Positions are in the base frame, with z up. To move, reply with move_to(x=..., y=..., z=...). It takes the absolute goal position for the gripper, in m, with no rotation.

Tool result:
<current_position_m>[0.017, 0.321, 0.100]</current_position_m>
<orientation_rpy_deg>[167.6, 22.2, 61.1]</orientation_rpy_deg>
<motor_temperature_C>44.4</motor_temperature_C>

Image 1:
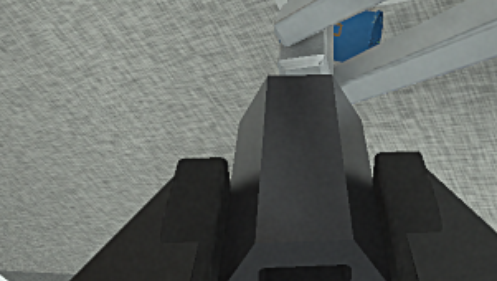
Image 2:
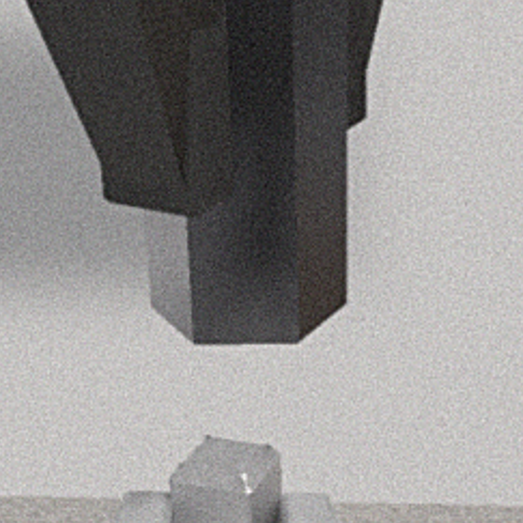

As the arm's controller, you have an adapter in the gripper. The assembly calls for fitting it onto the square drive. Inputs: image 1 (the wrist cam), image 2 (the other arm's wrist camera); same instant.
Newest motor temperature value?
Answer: 44.4 C

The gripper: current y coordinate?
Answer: 0.321
